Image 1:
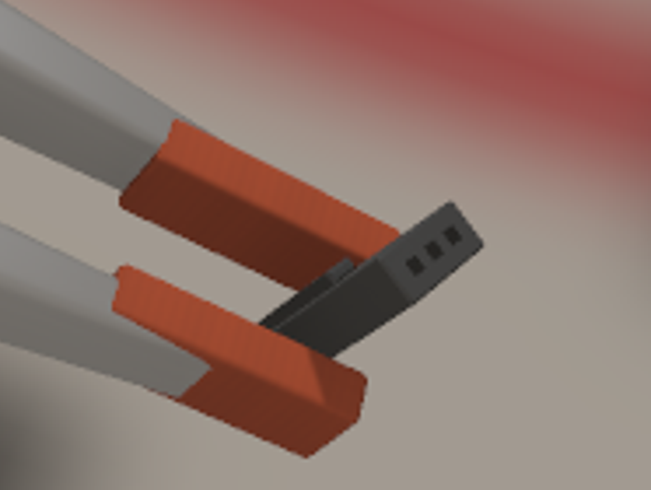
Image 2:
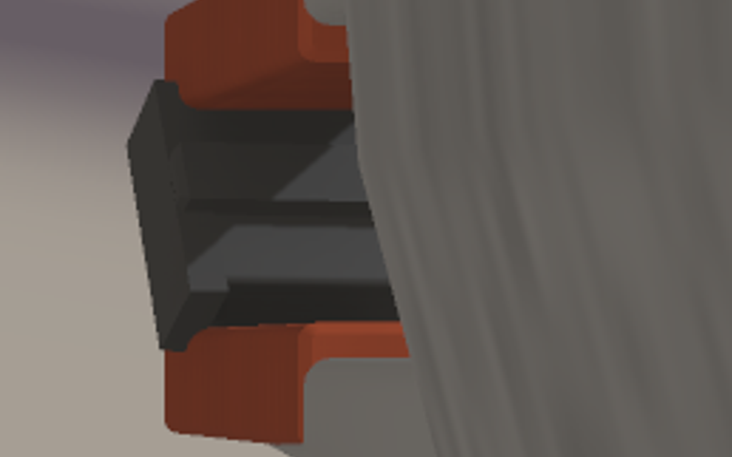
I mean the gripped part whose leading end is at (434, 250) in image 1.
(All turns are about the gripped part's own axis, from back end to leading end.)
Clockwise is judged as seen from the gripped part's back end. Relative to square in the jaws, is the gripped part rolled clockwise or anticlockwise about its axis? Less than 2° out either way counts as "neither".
Anticlockwise

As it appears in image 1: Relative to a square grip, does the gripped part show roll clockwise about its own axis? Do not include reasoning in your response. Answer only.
Yes

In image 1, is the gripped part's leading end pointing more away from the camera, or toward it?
Toward

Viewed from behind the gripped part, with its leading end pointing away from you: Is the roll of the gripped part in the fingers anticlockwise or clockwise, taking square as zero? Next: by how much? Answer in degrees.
Anticlockwise, 30.9°
